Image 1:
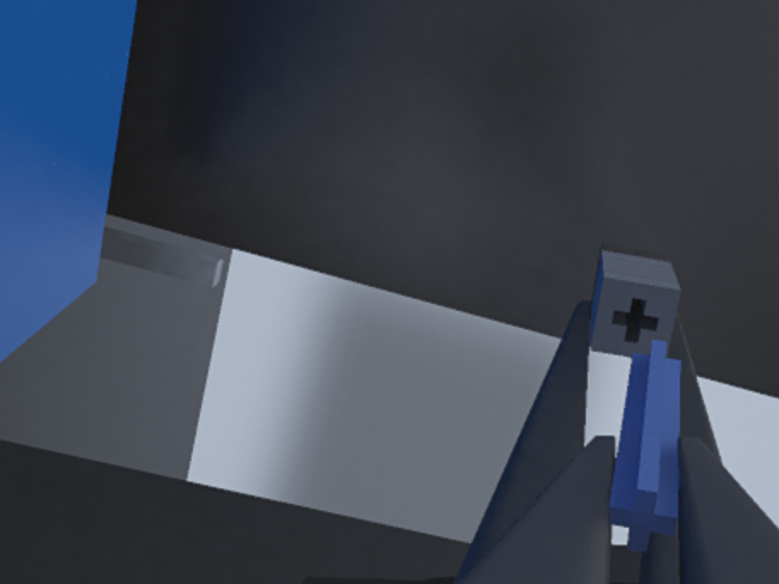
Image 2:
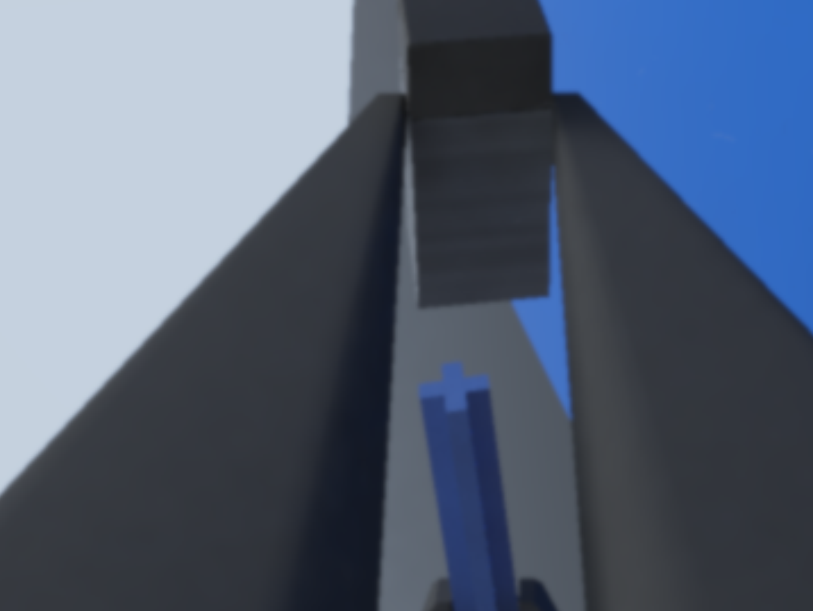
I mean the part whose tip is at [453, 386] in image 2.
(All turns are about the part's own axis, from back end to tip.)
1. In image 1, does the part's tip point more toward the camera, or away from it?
Away

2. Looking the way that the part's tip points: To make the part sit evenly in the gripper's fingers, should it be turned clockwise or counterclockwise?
Counterclockwise

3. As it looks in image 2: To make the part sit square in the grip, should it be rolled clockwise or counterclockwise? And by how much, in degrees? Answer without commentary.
Clockwise, 9 deg
